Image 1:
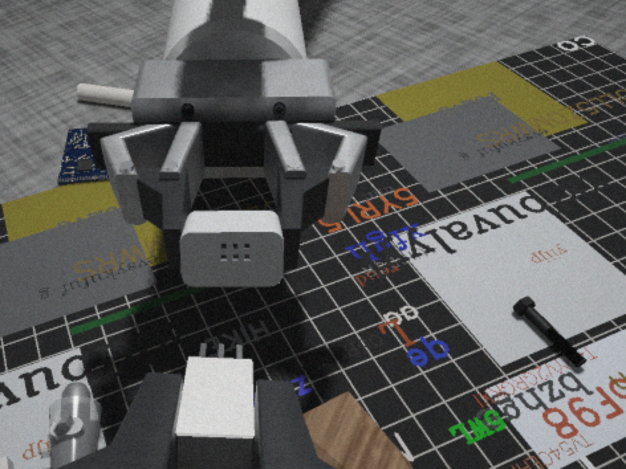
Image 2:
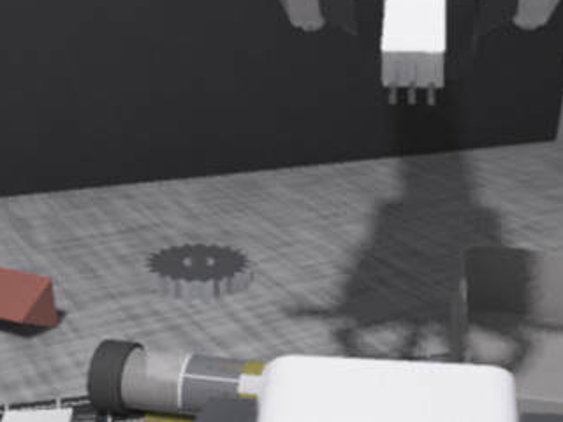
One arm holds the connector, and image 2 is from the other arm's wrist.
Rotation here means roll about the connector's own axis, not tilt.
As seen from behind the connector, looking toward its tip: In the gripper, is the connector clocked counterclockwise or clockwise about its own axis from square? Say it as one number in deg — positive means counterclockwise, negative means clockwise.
2
